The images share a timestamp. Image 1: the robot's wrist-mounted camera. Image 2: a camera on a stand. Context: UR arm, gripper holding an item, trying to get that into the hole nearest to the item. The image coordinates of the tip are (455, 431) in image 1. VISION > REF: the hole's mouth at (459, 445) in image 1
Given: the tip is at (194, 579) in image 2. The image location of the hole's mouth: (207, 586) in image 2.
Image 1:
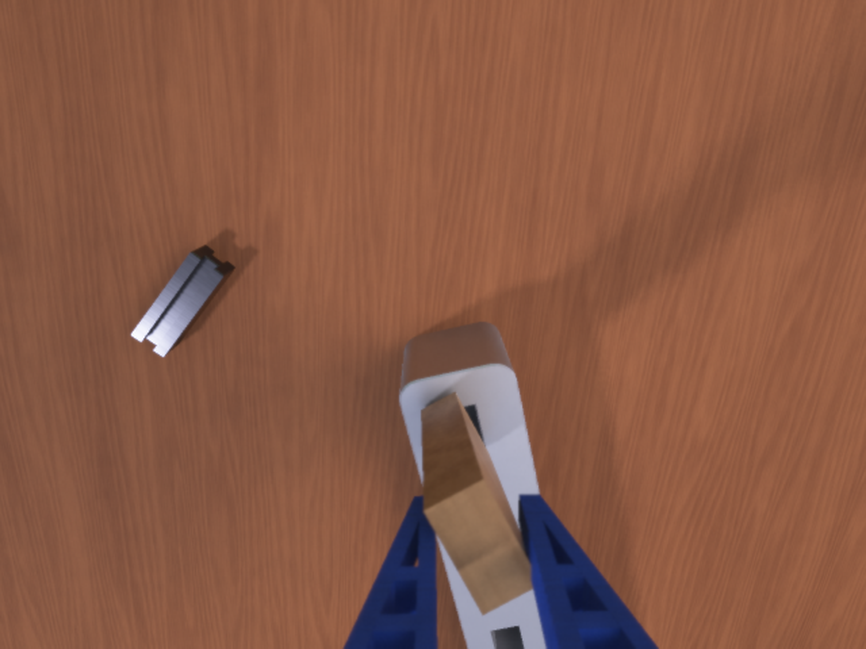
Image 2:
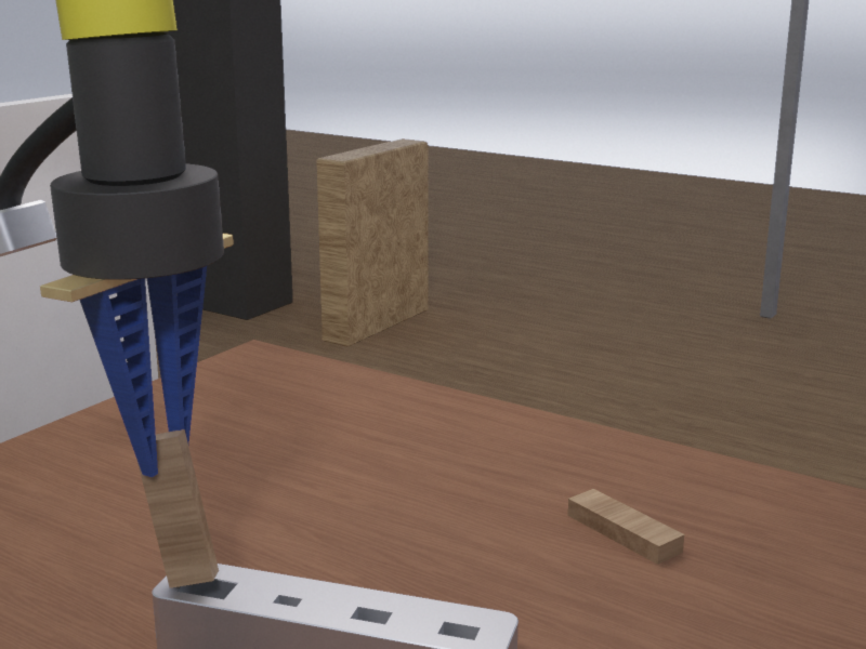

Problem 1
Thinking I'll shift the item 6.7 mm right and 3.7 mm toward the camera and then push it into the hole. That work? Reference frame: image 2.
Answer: No. Tilt the item's rear end 9.0° right and 10.0° toward the camera, pivoting on its tip. Twist it 15.2° clockwise, as seen from its rear end. Then make that move, and slide it straight in.

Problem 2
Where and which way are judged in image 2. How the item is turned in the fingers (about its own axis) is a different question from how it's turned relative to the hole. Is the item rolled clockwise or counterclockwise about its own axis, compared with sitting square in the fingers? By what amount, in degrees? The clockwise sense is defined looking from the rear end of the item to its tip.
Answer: counterclockwise, 27.6°
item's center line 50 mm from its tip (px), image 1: (467, 485)
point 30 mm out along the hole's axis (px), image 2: (203, 539)
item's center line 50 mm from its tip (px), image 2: (173, 495)
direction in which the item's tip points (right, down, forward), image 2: [0.19, 0.96, 0.19]
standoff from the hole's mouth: 3.4 mm
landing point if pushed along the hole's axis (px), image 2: (194, 584)
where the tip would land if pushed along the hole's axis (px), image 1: (454, 426)

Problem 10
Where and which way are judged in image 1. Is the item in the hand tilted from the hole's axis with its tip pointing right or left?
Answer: left

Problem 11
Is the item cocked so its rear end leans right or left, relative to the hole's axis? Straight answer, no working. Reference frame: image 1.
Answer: right
